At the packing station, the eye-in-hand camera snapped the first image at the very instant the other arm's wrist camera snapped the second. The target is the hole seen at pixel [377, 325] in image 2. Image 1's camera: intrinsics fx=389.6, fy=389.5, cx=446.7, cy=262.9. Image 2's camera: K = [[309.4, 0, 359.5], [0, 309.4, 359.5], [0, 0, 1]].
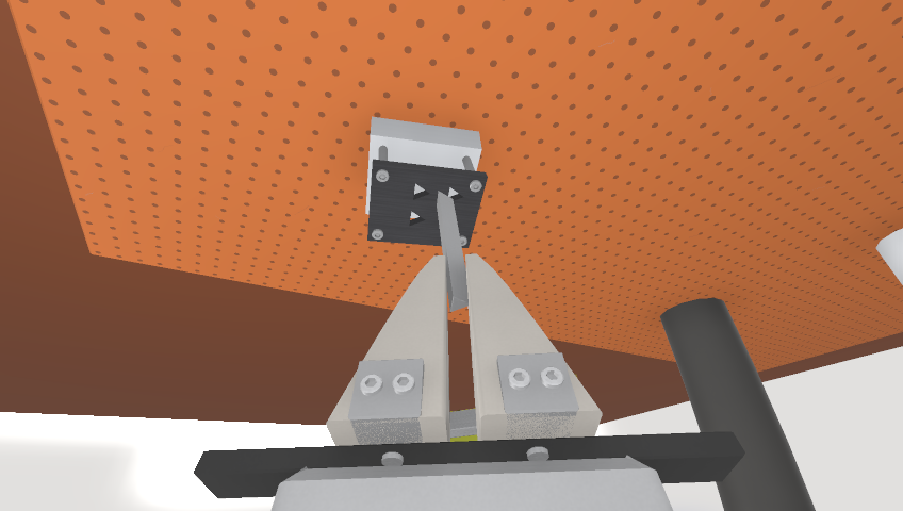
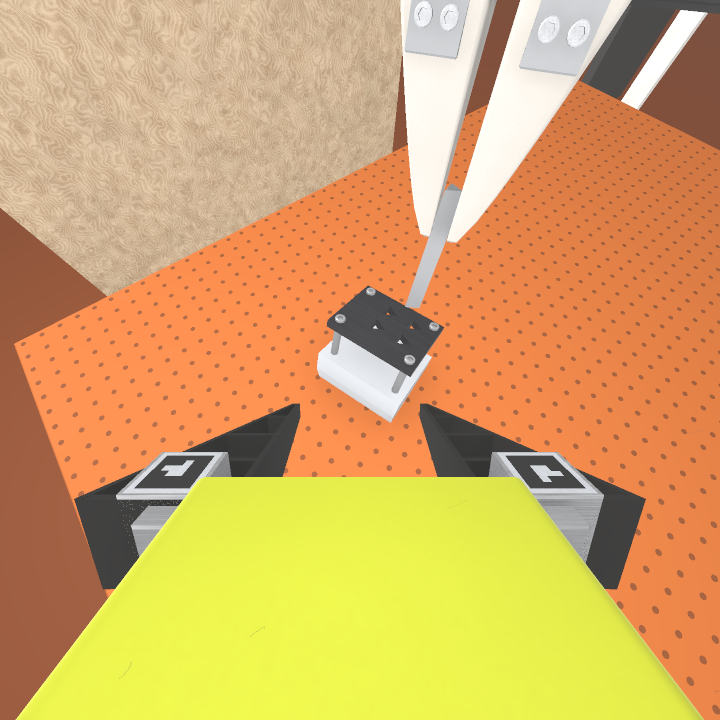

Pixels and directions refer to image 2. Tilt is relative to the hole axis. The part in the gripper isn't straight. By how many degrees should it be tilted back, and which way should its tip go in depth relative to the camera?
4°, tip toward the camera
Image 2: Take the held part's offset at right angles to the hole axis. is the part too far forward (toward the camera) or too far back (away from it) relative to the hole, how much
too far back, 17.0 mm
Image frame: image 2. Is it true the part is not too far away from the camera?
No
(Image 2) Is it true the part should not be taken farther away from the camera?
Yes
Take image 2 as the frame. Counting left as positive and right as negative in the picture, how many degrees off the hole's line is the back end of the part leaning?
2°
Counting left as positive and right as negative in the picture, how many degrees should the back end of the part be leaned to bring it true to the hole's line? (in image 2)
-2°
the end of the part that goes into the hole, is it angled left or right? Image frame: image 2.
right
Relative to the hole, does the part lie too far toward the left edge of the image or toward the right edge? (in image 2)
It lies too far toward the right edge.
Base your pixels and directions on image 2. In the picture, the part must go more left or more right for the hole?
More left
